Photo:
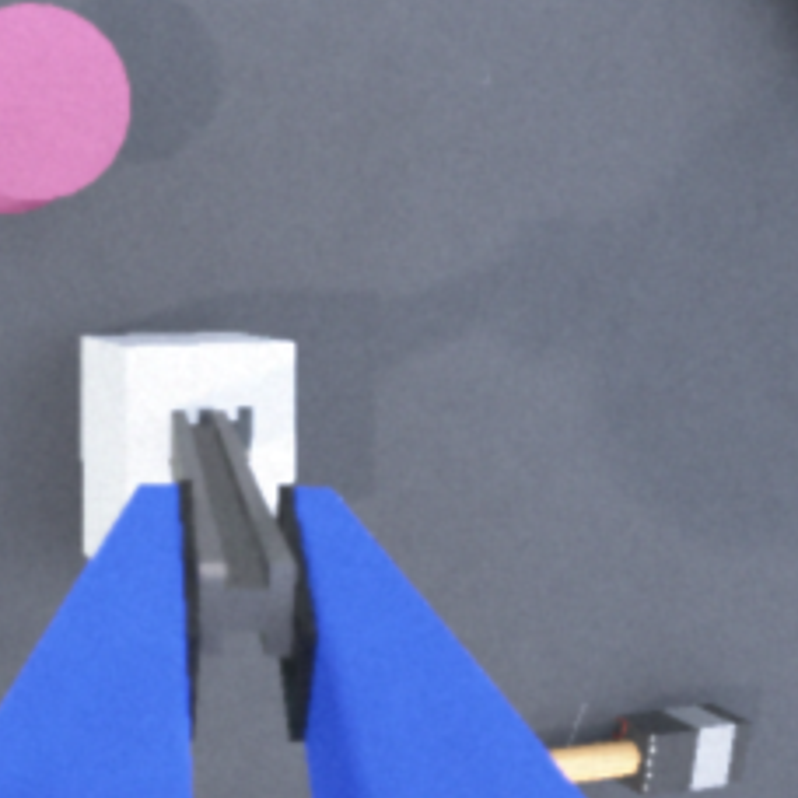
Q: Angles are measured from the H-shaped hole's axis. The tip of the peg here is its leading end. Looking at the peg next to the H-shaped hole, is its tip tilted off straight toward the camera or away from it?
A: Its tip is tilted off away from the camera.
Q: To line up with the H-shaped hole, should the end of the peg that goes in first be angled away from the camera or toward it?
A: toward
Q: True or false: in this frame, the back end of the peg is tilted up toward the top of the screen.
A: False
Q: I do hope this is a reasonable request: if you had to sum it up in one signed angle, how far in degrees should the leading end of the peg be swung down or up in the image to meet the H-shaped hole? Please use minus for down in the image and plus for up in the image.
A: -7.8°
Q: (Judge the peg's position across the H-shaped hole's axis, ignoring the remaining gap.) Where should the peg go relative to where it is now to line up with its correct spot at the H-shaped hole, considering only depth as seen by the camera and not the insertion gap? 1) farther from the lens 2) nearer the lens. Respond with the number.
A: 1
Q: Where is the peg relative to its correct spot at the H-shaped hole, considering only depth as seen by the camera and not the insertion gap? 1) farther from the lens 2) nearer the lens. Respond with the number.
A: 2
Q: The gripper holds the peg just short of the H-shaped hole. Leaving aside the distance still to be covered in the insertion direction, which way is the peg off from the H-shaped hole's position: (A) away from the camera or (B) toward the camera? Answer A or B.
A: B
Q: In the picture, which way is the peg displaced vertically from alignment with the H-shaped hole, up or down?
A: Down
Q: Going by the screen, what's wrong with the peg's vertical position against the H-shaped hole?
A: It's low
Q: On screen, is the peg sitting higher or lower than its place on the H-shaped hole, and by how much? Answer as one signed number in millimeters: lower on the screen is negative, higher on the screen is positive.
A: -1.5 mm
